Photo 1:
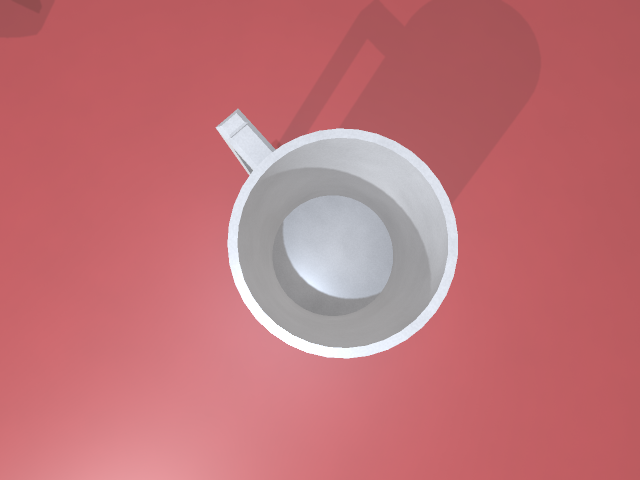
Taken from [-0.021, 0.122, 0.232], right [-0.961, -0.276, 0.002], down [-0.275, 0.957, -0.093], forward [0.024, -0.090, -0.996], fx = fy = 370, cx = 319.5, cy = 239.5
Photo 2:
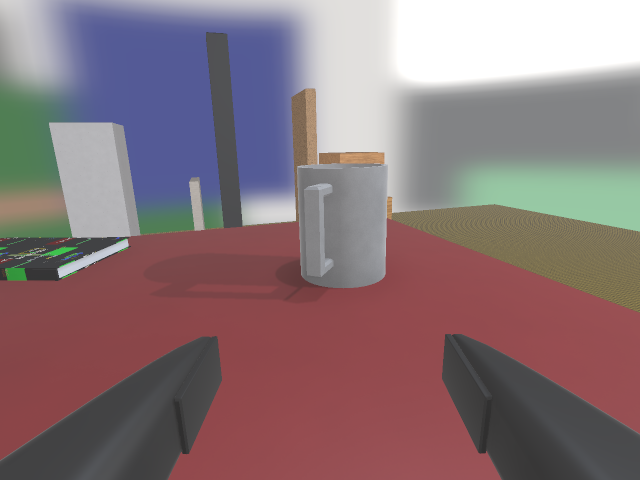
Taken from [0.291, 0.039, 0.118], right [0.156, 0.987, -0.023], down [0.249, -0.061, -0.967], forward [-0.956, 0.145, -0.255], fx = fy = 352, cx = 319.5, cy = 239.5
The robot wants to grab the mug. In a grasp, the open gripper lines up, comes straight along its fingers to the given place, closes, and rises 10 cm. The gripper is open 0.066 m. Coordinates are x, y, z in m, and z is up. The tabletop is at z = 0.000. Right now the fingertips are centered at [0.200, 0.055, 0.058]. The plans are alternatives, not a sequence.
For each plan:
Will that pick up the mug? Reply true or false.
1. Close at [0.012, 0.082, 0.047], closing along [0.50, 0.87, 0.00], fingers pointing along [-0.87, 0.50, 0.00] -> true
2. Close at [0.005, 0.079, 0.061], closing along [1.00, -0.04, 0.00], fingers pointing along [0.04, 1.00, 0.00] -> false
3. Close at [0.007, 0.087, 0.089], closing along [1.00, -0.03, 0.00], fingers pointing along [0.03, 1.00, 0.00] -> false
